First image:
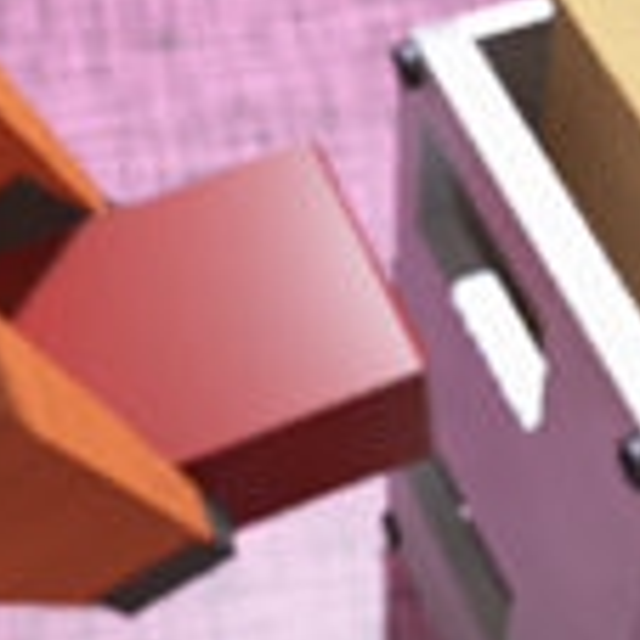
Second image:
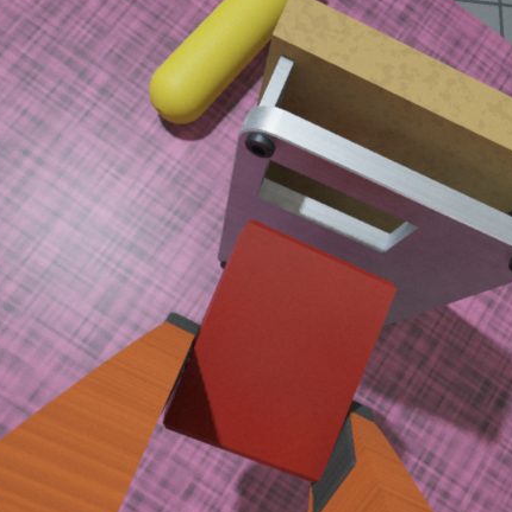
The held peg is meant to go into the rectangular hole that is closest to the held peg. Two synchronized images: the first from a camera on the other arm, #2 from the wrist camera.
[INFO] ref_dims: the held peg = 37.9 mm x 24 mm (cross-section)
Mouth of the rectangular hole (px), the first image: (475, 271)
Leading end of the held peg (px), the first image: (377, 293)
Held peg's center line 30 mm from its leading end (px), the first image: (162, 376)
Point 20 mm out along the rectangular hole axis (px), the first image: (334, 315)
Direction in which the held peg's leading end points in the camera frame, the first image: [0.93, -0.35, 0.12]
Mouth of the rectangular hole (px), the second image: (331, 210)
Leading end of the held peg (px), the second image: (314, 257)
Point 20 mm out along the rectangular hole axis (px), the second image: (303, 280)
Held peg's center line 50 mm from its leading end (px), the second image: (236, 444)
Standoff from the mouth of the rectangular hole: 14.0 mm
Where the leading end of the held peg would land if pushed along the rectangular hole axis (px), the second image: (333, 208)
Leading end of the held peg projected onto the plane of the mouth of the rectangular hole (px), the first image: (476, 262)
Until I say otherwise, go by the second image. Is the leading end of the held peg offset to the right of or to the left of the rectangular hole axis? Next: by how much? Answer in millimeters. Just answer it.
Right, 0.2 mm
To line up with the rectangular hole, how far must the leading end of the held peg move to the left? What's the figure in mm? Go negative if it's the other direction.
0.2
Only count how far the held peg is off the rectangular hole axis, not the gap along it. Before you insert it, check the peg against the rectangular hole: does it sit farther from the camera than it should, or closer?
Closer
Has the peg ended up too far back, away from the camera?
No
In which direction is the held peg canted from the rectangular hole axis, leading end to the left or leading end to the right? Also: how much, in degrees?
Right, 1 degree
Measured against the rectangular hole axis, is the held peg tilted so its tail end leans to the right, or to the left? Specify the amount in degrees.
Left, 1 degree
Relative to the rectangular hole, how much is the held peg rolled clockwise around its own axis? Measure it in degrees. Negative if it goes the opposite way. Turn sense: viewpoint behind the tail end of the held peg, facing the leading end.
4
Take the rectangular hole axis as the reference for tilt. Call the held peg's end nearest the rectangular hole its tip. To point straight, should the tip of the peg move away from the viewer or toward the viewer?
away
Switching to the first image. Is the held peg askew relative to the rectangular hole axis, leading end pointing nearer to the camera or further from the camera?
Nearer
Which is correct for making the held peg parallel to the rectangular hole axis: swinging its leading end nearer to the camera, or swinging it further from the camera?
Further
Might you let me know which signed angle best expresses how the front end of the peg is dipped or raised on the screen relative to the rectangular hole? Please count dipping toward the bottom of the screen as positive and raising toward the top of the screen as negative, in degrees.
-4°
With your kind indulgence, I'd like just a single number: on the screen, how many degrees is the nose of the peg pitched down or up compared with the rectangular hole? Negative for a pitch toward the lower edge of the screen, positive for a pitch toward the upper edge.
+4°
